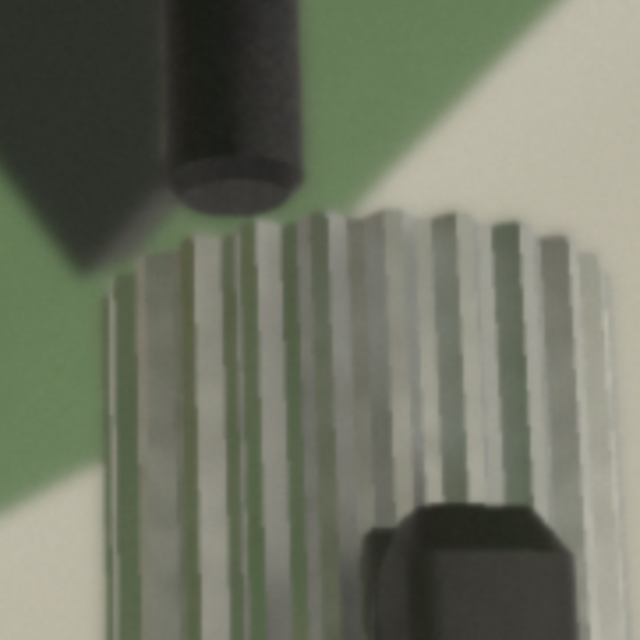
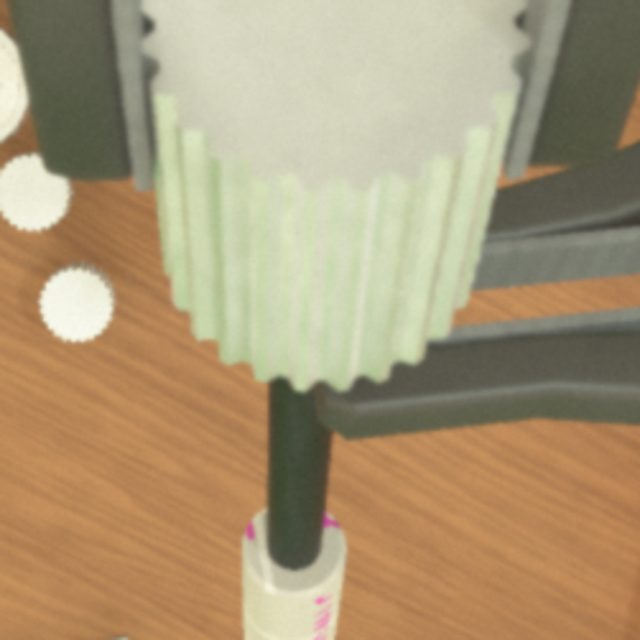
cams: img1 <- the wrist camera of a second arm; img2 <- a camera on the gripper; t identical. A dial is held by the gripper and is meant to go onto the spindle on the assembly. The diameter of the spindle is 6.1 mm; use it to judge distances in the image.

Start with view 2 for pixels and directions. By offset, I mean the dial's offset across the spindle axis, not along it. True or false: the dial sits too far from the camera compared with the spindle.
False
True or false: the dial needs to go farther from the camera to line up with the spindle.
True
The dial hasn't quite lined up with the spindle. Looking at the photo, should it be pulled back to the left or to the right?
It should be pulled back to the left.
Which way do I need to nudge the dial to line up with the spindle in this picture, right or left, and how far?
Left, 0.6 mm
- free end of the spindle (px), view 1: (234, 199)
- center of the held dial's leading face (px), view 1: (353, 297)
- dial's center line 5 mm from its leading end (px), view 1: (357, 411)
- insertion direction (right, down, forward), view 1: [-0.01, -0.98, 0.20]
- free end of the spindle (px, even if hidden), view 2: (312, 221)
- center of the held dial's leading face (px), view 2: (319, 250)
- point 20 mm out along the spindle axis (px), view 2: (322, 39)
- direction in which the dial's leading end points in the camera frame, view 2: [0.02, 0.32, 0.95]
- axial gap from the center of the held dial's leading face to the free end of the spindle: 4.2 mm
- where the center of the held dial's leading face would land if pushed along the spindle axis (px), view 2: (317, 282)
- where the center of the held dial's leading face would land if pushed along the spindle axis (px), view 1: (349, 202)
